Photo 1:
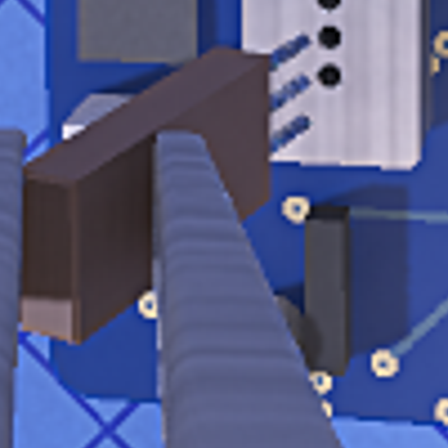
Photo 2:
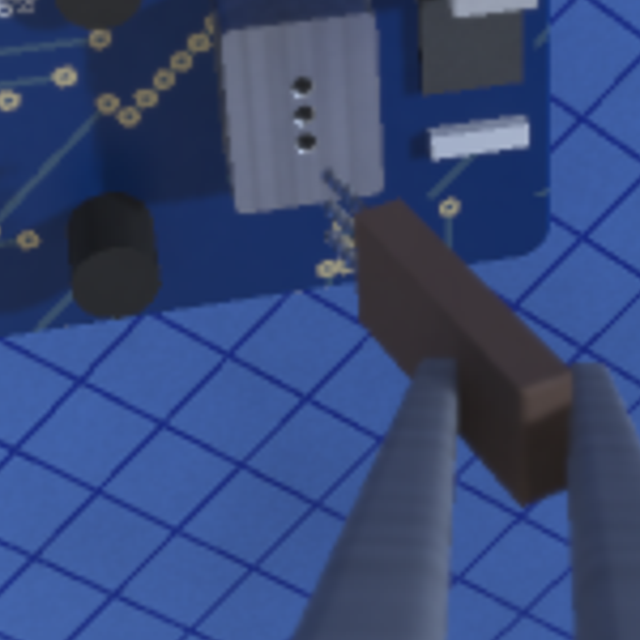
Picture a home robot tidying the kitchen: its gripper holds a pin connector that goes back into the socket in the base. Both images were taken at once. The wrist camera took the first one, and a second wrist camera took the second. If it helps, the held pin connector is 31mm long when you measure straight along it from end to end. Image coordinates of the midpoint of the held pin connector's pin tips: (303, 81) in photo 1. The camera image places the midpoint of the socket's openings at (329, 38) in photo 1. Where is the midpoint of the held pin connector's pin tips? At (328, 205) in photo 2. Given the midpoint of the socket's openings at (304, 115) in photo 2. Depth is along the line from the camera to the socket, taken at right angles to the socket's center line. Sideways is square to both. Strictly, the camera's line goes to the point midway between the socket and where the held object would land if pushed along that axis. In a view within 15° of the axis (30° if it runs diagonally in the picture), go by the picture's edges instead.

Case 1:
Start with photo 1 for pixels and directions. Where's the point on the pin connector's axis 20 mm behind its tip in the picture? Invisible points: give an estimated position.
(145, 189)

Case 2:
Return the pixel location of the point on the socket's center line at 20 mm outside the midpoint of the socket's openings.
(282, 116)

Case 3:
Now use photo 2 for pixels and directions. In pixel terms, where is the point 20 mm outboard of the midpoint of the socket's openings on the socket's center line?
(347, 279)

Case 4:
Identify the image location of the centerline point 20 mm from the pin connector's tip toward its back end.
(464, 351)

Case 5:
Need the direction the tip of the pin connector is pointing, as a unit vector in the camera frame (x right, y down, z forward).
[-0.50, -0.34, 0.80]

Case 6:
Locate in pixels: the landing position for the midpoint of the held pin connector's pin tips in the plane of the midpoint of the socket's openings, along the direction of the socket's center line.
(305, 114)

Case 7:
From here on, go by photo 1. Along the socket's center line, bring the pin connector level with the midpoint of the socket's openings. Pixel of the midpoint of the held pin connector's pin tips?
(328, 38)

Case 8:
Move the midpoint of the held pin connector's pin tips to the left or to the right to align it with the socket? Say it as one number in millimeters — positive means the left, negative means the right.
0.0

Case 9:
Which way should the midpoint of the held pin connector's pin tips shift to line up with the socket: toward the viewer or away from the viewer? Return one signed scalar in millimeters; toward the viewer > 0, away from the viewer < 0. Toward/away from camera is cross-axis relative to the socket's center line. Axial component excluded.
0.1

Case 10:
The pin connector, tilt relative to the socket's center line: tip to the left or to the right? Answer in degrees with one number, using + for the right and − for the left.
12

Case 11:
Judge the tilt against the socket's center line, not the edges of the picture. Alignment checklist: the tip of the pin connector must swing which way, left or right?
left

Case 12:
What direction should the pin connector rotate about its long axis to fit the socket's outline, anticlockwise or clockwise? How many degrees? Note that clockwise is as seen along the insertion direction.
2° anticlockwise

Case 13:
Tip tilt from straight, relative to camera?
12° toward the camera.

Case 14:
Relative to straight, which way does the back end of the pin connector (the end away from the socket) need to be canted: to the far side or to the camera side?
Camera side
